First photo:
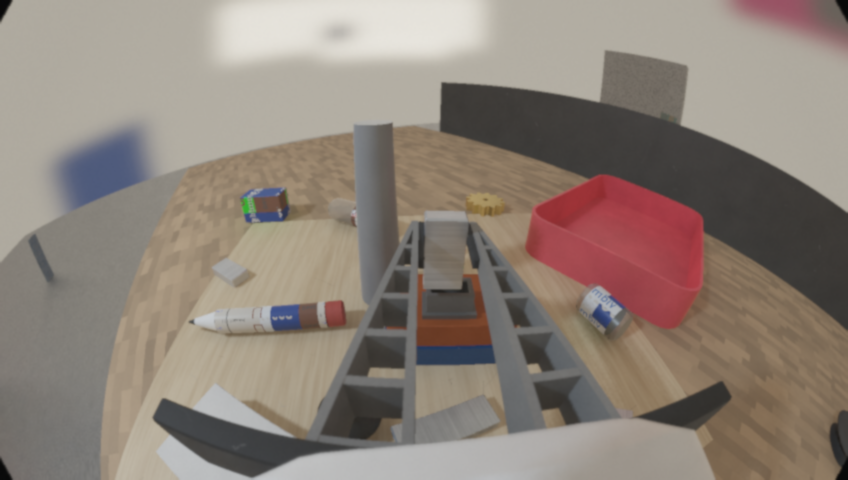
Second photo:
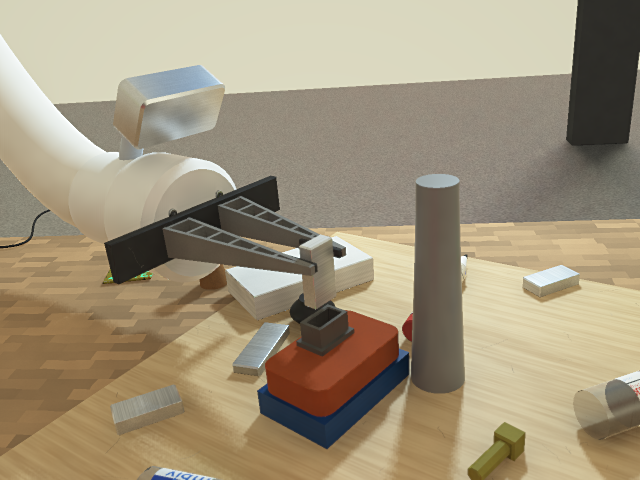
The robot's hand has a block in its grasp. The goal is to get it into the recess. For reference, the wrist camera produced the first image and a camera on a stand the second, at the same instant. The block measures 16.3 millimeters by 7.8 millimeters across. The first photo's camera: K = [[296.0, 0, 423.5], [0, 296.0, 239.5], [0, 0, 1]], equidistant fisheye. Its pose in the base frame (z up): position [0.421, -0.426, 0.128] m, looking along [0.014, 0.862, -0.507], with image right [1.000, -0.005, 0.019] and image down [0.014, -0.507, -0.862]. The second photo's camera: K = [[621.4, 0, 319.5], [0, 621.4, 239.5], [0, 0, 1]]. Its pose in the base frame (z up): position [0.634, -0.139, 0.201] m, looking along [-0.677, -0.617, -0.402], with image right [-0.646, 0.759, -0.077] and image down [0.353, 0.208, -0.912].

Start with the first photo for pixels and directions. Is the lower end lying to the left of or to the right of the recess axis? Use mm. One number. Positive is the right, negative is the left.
-4

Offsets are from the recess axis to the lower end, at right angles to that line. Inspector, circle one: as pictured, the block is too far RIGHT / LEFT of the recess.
Left

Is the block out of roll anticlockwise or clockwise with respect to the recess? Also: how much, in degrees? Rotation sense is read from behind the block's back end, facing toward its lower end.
0°

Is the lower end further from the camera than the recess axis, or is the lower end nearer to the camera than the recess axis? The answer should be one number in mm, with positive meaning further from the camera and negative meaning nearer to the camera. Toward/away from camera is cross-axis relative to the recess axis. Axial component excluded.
-6

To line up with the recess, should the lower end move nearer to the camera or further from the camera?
Further
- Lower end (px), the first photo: (441, 284)
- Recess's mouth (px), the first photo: (449, 286)
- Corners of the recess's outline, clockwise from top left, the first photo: (431, 280), (467, 280), (469, 292), (431, 292)
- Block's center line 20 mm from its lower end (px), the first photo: (444, 245)
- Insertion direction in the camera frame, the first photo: [-0.02, 0.86, 0.51]
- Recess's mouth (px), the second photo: (323, 316)
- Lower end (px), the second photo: (320, 301)
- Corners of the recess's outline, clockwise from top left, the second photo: (306, 321), (328, 307), (341, 311), (319, 327)
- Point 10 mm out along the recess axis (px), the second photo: (322, 299)
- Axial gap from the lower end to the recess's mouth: 5 mm
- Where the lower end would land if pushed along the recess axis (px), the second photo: (321, 310)
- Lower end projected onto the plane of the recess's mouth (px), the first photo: (441, 293)
